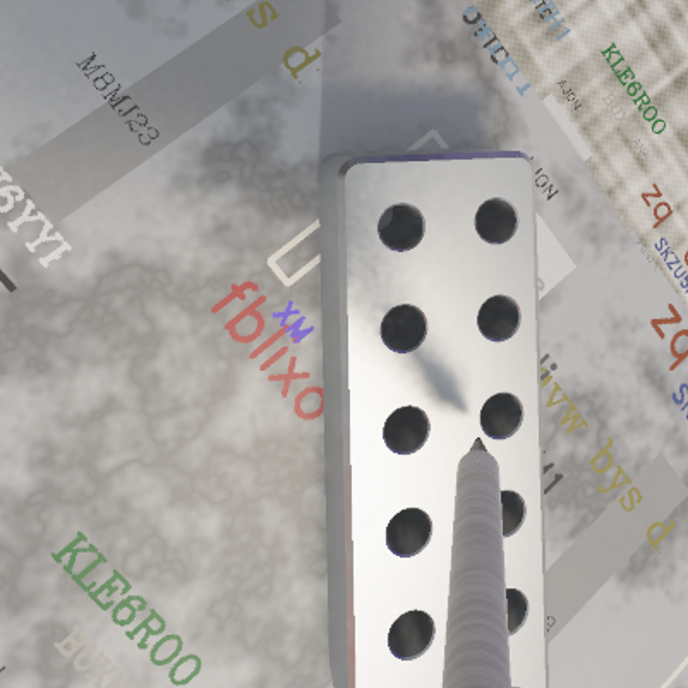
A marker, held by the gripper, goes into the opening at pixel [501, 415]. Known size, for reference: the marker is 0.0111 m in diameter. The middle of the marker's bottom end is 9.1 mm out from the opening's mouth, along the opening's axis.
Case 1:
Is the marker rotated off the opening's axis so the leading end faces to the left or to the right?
Right
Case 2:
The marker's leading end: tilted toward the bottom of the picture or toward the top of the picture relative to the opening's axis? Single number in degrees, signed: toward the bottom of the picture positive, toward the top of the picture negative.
-1
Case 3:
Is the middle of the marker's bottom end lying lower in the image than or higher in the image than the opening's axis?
Lower
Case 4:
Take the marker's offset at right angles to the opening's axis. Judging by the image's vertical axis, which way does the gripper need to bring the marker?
Up
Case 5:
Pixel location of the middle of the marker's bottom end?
x=478, y=438
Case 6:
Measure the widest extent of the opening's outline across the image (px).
45
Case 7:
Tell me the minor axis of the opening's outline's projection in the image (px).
39
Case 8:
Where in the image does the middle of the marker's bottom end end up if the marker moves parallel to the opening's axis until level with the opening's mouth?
x=468, y=426
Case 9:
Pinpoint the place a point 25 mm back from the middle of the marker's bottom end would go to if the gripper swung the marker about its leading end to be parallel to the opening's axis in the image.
x=509, y=476
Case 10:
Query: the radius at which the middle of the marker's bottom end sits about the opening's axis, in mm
11
